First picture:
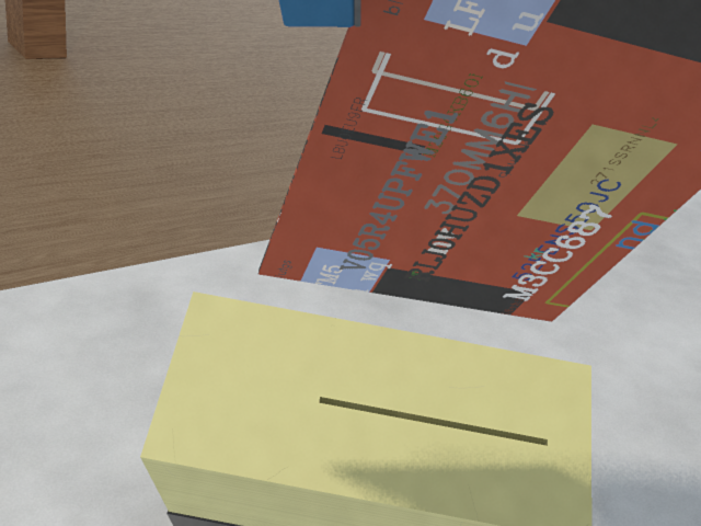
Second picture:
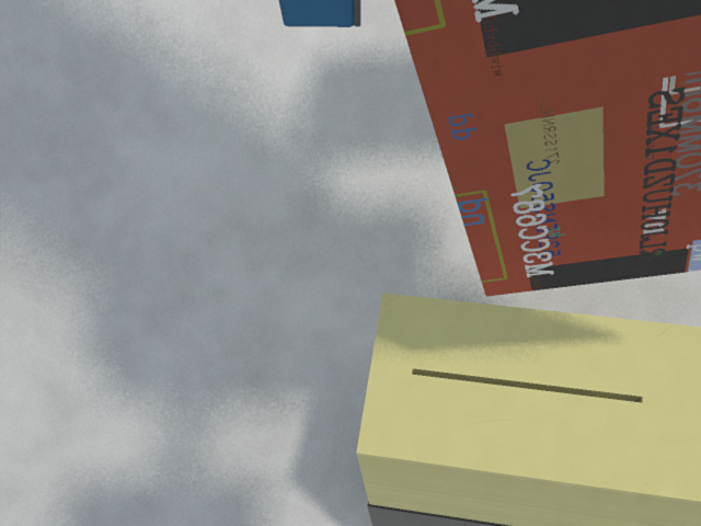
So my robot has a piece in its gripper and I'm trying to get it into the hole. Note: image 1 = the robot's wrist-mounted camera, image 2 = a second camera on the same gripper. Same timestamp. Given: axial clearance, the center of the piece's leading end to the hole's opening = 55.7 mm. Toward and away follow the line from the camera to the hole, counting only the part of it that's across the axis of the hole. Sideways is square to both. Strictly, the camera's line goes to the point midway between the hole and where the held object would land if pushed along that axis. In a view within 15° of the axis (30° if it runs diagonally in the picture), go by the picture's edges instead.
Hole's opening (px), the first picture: (433, 421)
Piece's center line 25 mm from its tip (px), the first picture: (471, 216)
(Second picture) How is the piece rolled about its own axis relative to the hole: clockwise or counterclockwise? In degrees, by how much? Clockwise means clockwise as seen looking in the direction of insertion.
9 degrees counterclockwise
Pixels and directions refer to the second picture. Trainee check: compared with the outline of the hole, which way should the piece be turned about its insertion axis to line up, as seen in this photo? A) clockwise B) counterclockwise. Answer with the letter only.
A
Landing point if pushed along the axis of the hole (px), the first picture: (376, 411)
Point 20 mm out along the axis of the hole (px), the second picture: (535, 351)
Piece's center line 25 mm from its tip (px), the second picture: (644, 197)
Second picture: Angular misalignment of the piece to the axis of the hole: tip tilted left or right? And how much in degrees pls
10 degrees right
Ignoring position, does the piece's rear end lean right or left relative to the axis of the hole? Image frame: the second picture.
Left
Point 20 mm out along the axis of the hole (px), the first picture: (449, 389)
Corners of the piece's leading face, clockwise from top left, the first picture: (266, 271), (543, 316), (544, 321), (266, 276)
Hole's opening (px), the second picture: (524, 385)
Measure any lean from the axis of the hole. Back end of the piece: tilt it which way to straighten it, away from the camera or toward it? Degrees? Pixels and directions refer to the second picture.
Away from the camera, 6°
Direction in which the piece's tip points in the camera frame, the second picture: [0.29, 0.48, 0.83]
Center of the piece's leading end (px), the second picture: (639, 276)
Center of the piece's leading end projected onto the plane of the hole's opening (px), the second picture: (582, 391)
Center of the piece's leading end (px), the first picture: (411, 297)
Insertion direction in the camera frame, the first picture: [-0.08, 0.52, 0.85]
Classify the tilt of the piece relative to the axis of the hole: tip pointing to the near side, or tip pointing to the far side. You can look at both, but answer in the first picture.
Near side
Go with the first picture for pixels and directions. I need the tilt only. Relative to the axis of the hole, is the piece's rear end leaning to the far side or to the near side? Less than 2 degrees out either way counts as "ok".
Far side
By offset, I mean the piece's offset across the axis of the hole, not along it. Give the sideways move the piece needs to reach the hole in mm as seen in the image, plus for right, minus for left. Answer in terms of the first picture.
+13.1 mm
